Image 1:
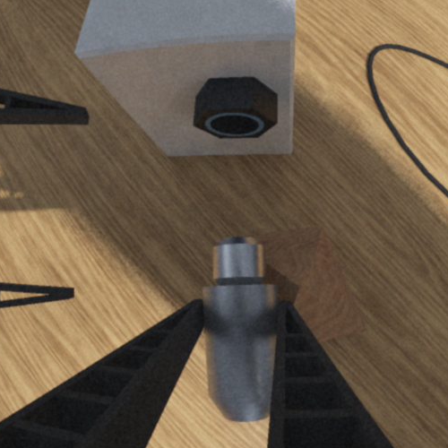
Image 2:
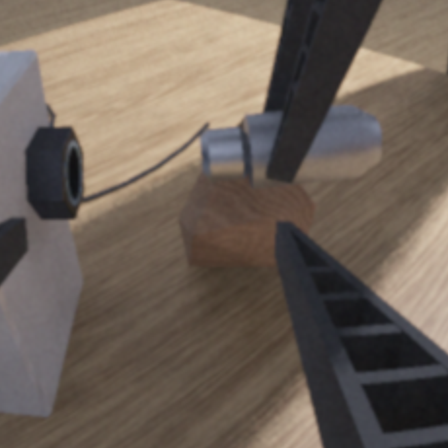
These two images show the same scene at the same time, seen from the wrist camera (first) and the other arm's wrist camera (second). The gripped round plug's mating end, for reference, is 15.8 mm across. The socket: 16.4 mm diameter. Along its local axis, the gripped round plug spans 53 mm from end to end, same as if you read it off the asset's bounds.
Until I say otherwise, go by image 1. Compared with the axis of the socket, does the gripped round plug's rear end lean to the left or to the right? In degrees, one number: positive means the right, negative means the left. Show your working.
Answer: Tip at (238, 239)
50 mm back along its center line: (246, 404)
If it were straight, that would be at (238, 402)
The difference has a component of 7.5 px to the right
At about 3.32 px/mm, that's 7.5 / 3.32 = 2.3 mm
Its rear end leans asin(2.3 / 50) = 3° that way, so its tip points to the left
Final answer: 3
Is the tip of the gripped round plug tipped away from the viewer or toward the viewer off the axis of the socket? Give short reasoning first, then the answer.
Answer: If it were straight, the gripped round plug would be seen about 84° from end-on
It's seen about 81° from end-on
Its rear end leans 84 - 81 = 3° toward the viewer, so its tip points away from the viewer
Final answer: away
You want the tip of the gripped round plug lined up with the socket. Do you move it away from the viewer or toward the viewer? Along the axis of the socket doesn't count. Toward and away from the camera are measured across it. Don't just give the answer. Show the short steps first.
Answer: Image 1: tip at (238, 239), socket at (234, 125)
Image 2: tip at (201, 156), socket at (74, 173)
Let g be the gap along the axis, d the offset away from image 1's camera, and s the offset to the right in image 1
s ≈ 2.4 mm
In image 1 it looks 33.9 mm out along the axis: 0.92 g + 0.4 d = 33.9
In image 2 it looks -4.1 mm across the axis (down is positive): 0.91 d - 0.41 s = -4.1
Solving: g = 38.3 mm, d = -3.4 mm
Final answer: away
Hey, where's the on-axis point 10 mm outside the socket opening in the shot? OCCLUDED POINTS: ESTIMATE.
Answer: (233, 153)
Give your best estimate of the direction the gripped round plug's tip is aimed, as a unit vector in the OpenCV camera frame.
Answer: [-0.05, -0.98, 0.18]
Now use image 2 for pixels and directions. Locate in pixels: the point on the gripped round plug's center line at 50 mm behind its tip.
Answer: (364, 139)
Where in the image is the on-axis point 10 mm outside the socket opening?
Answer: (106, 172)
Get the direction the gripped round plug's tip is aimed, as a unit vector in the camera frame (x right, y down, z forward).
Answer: [-1.00, 0.09, -0.02]
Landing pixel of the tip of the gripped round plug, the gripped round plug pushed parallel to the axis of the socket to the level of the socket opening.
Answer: (74, 159)
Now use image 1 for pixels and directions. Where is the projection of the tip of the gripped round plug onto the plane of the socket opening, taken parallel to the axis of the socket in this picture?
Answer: (241, 121)
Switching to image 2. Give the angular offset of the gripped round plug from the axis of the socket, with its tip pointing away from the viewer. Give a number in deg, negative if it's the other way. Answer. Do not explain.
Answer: -1
